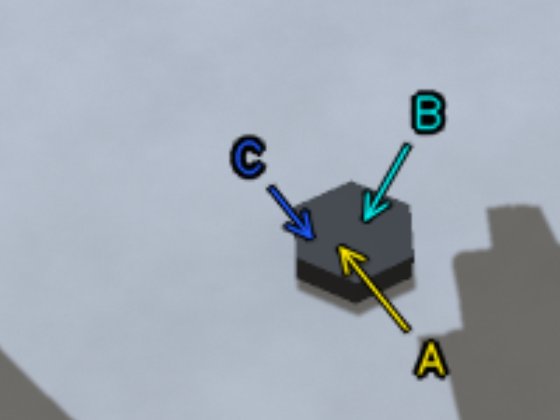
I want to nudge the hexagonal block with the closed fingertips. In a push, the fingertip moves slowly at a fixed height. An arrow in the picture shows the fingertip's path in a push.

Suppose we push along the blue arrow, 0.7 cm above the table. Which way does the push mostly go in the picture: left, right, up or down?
down

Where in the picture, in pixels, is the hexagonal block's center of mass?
(353, 241)

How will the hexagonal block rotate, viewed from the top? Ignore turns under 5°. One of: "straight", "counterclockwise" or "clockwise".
counterclockwise
